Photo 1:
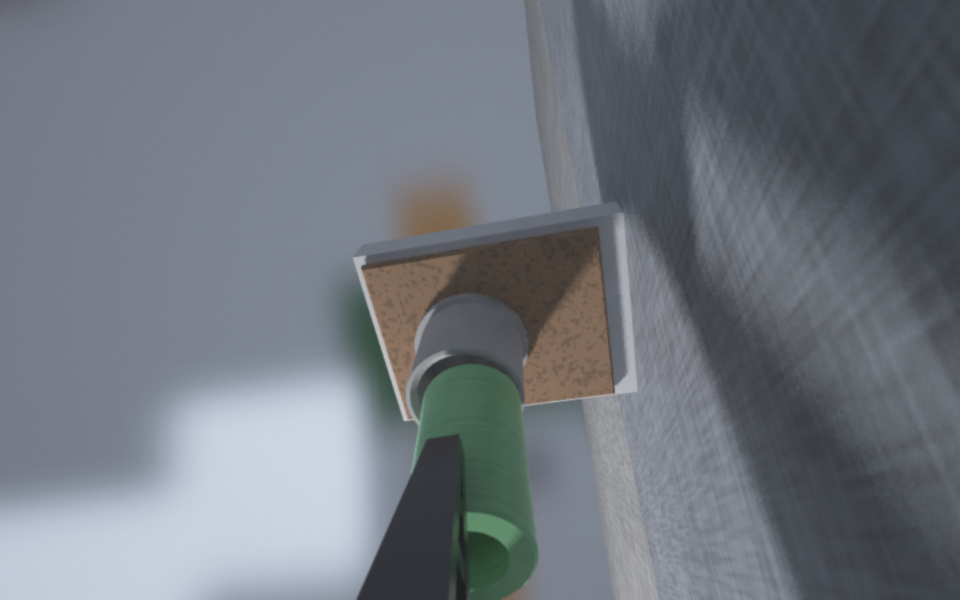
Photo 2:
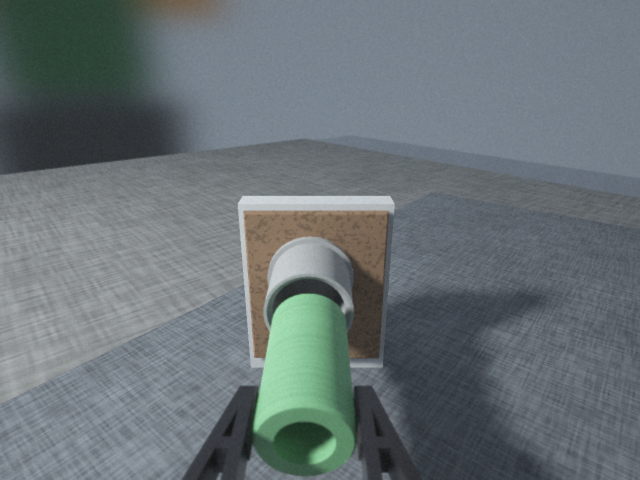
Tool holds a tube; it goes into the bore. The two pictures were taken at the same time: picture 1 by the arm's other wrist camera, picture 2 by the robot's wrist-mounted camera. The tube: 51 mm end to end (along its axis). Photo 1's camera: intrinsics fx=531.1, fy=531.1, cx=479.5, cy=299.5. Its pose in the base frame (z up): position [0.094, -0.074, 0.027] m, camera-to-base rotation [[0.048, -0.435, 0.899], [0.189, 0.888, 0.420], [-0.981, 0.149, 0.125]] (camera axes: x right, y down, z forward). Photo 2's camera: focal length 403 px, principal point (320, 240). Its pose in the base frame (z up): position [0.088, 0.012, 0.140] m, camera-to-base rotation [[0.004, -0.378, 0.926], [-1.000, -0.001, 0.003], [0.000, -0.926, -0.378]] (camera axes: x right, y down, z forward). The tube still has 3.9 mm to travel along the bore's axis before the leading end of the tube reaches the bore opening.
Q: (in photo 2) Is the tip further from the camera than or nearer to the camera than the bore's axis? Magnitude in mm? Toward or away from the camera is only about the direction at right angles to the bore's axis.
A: Further, 2.4 mm

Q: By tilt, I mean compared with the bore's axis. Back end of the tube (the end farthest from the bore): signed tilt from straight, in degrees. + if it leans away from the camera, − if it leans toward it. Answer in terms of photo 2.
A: 3°

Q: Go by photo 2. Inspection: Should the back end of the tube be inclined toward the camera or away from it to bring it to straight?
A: The back end should be inclined 3° toward the camera.

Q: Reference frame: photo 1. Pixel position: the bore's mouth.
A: (464, 399)

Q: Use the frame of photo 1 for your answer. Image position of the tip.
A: (471, 406)

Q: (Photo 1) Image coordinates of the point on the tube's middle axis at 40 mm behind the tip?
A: (469, 517)

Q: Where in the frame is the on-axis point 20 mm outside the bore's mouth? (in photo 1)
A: (459, 446)

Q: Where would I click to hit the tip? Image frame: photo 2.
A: (309, 325)

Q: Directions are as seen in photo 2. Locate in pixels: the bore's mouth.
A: (308, 314)

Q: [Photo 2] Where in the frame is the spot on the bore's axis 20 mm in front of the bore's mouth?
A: (306, 346)

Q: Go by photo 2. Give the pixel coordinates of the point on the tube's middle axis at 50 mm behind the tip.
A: (304, 440)

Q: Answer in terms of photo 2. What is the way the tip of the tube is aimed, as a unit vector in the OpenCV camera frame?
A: [0.00, -0.42, 0.91]

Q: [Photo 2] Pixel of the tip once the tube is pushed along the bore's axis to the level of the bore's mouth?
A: (309, 319)

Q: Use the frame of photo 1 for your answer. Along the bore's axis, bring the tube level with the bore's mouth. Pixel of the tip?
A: (472, 397)
